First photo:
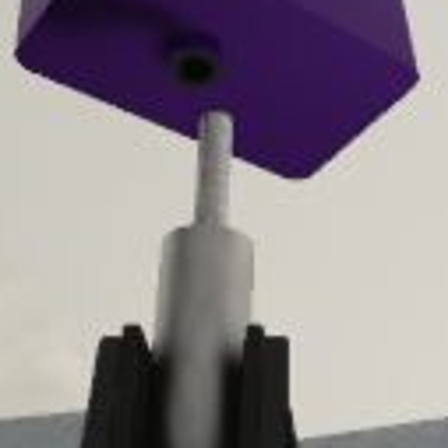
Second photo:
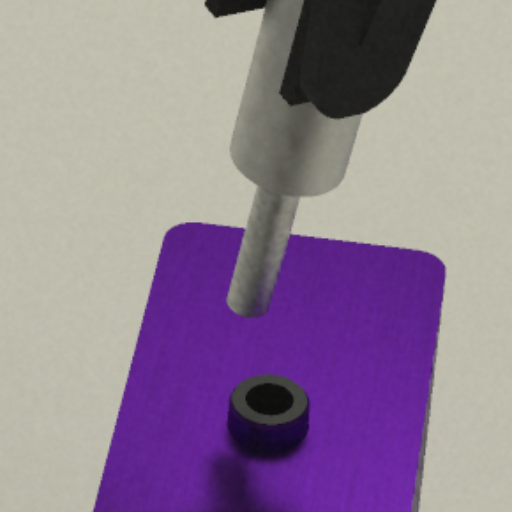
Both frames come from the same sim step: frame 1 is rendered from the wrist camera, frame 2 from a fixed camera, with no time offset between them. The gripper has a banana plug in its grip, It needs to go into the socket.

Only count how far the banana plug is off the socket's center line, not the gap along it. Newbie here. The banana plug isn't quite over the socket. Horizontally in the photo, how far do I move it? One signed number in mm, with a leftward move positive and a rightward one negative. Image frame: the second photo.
-2.7 mm
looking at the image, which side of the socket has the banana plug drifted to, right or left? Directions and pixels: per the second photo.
left
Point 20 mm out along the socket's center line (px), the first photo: (199, 190)
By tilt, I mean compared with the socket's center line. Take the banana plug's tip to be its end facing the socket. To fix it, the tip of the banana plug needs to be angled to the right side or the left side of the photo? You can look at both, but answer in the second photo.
It needs to be angled to the right side.
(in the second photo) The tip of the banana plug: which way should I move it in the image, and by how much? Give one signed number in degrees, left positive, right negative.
-9°
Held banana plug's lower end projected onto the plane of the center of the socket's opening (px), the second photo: (241, 388)
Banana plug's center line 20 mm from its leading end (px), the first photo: (207, 261)
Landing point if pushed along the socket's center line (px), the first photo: (214, 60)
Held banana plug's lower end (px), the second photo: (246, 307)
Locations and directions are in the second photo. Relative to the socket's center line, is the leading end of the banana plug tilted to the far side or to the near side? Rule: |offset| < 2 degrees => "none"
none
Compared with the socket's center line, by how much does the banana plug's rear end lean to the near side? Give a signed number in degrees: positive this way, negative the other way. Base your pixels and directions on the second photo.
1
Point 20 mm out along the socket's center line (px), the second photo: (281, 233)
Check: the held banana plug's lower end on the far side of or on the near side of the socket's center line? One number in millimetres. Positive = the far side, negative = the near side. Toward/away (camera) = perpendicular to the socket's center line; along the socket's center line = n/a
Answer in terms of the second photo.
1.3
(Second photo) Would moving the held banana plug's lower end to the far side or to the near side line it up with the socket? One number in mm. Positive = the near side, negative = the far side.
1.3
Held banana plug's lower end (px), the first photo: (216, 117)
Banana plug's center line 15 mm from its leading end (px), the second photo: (280, 184)
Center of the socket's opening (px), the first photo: (195, 69)
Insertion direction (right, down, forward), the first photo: [-0.10, -0.81, 0.58]
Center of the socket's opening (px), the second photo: (269, 399)
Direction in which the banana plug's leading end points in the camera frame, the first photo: [0.00, -0.88, 0.48]
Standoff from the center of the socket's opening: 10.0 mm
